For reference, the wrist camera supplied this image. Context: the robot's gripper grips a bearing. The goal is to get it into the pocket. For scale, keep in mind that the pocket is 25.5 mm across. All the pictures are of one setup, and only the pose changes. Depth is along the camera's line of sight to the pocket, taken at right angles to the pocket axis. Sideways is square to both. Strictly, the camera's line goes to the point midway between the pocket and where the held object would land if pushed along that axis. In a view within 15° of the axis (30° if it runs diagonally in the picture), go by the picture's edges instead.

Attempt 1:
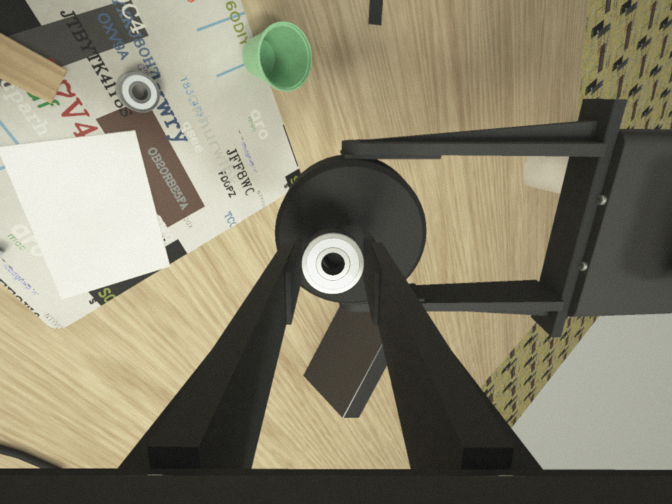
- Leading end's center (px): (332, 257)

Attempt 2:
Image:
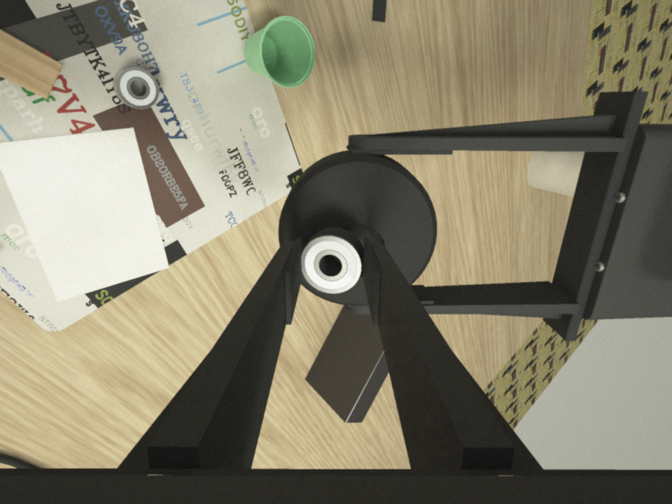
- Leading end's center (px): (335, 255)

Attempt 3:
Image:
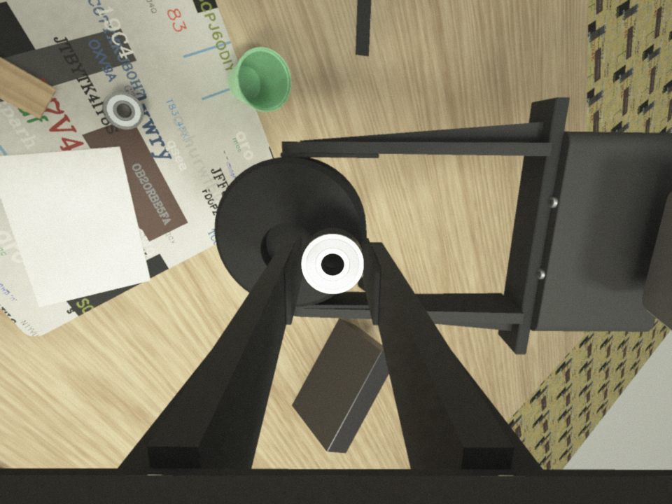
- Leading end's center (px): (332, 256)

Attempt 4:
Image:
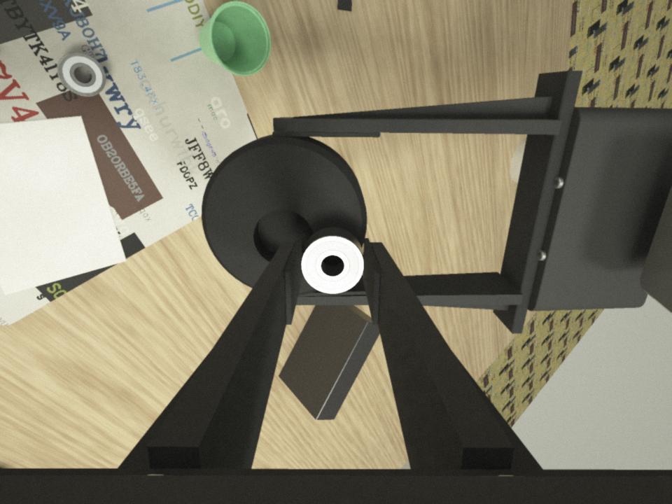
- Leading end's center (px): (332, 255)

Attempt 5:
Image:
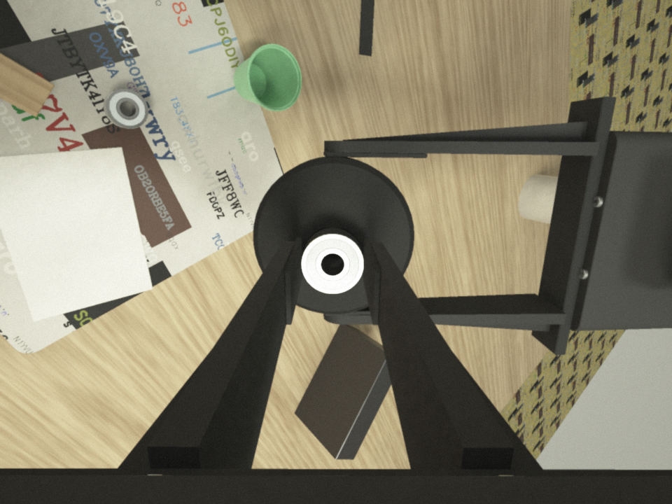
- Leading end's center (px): (332, 256)

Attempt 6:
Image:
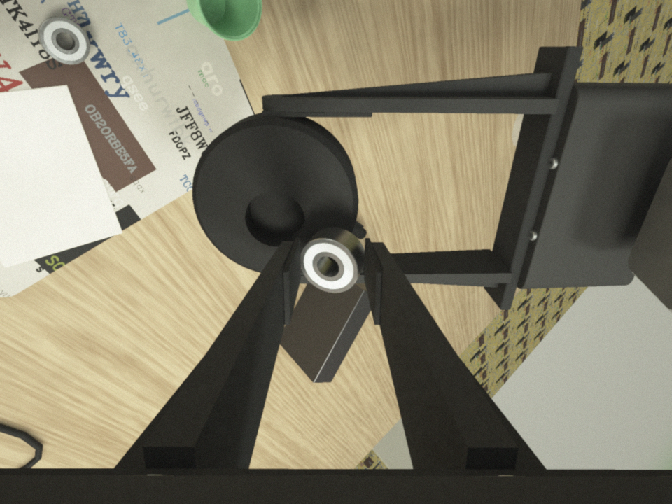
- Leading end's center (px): (337, 254)

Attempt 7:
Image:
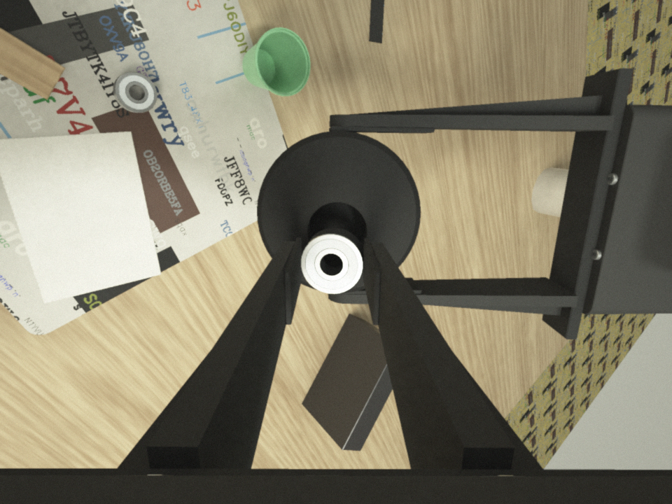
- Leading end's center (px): (334, 256)

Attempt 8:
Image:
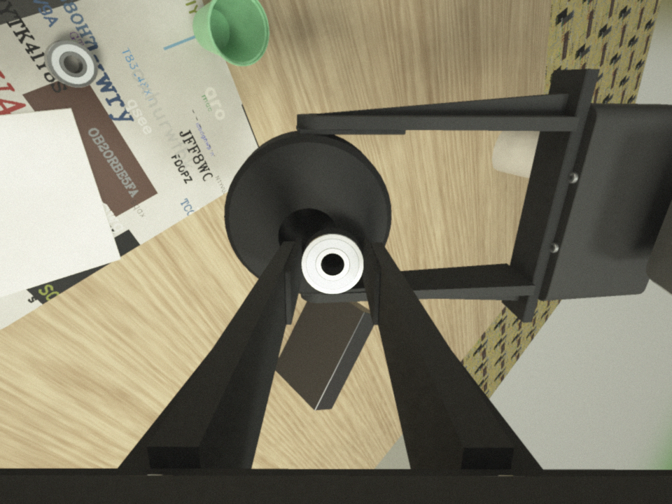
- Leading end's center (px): (332, 256)
